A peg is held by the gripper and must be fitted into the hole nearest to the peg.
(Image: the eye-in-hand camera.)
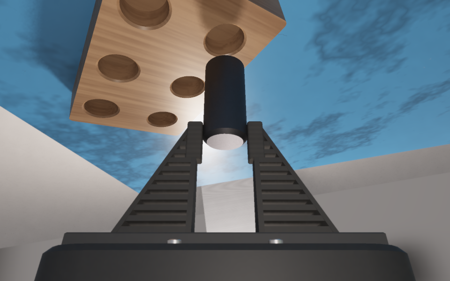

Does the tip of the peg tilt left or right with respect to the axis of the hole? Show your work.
Tip at (224, 66)
30 mm back along its center line: (224, 111)
If it were straight, that would be at (233, 111)
The difference has a component of 8.4 px left
At about 1.94 px/mm, that's 8.4 / 1.94 = 4.3 mm
Its tail end leans asin(4.3 / 30) = 8° that way, so its tip points right
=> right
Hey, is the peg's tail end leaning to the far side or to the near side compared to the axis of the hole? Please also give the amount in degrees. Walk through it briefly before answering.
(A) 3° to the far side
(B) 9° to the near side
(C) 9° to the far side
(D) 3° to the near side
Tip at (224, 66)
30 mm back along its center line: (224, 111)
If it were straight, that would be at (233, 111)
The difference has a component of 1.6 px to the near side
At about 0.99 px/mm, that's 1.6 / 0.99 = 1.6 mm
Its tail end leans asin(1.6 / 30) = 3° that way, so its tip points to the far side
=> D
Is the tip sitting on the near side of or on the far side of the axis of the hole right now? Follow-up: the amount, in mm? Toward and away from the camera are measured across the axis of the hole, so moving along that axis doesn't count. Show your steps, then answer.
Tip at (224, 66), hole at (225, 41)
Gap along the axis ≈ 11.5 mm
Pushed straight in, it lands at (221, 51)
Its miss has a component of 8.7 px to the far side
Scale that way ≈ 1.28 px/mm
Offset = 8.7 / 1.28 = 6.8 mm
=> 6.8 mm to the far side
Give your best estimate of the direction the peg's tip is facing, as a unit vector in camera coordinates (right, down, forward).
[0.00, -0.89, 0.45]
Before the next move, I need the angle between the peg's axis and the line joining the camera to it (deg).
48
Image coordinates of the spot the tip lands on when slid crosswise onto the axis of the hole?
(228, 57)
